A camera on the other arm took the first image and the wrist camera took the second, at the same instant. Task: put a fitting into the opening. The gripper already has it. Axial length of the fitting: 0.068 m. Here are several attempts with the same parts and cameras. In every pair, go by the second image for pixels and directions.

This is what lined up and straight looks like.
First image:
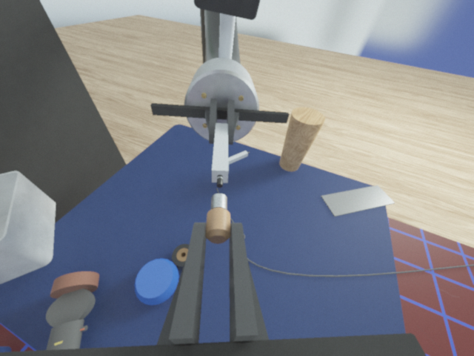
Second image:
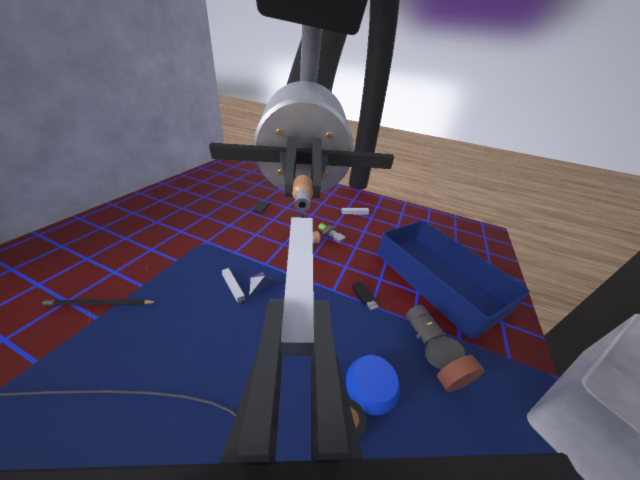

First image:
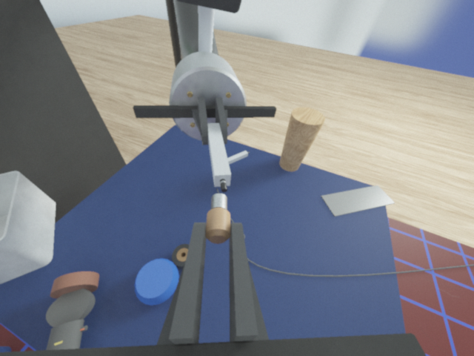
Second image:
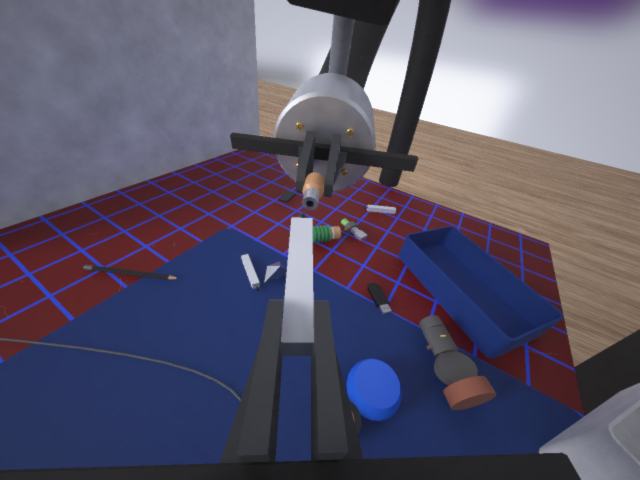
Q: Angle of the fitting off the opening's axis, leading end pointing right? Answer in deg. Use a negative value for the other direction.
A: -7.9

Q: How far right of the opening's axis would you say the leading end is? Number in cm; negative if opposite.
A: -0.25

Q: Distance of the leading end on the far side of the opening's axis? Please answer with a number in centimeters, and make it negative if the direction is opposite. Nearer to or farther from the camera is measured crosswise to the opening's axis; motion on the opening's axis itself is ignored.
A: 0.25
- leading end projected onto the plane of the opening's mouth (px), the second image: (304, 206)
